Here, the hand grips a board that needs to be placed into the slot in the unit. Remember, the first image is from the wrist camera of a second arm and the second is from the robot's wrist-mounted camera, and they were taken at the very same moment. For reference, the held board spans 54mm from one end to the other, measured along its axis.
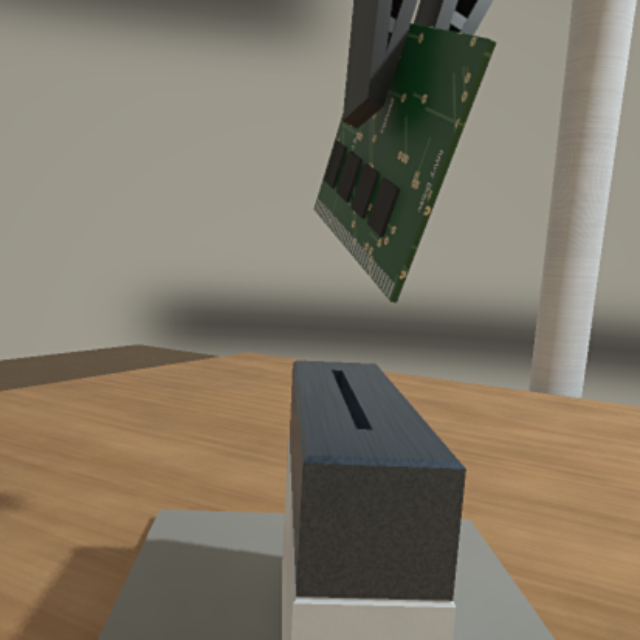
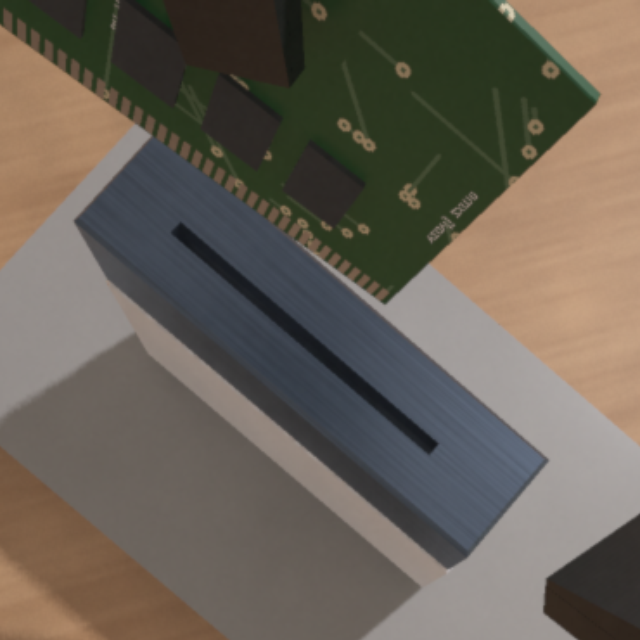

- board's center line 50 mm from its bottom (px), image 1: (416, 46)
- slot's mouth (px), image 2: (305, 339)
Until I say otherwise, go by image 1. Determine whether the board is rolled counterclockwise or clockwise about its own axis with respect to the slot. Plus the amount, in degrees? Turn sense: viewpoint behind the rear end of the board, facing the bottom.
counterclockwise, 15°
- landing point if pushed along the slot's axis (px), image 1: (340, 380)
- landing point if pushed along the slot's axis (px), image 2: (236, 281)
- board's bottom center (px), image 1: (348, 249)
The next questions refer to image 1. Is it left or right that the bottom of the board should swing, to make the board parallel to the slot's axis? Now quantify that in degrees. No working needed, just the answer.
right, 15°
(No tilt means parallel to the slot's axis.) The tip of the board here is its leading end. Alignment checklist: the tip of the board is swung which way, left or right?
left
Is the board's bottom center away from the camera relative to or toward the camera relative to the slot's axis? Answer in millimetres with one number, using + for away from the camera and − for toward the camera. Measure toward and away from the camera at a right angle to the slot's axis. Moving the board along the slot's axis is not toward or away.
19
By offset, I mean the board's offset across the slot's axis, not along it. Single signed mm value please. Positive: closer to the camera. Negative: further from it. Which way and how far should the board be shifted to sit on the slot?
19
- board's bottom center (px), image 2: (212, 175)
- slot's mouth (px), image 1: (347, 393)
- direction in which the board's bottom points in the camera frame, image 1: [-0.29, 0.84, 0.45]
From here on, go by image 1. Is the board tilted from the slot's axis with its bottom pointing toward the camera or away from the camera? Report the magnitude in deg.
away, 15°
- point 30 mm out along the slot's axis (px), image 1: (355, 271)
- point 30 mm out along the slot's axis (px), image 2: (301, 265)
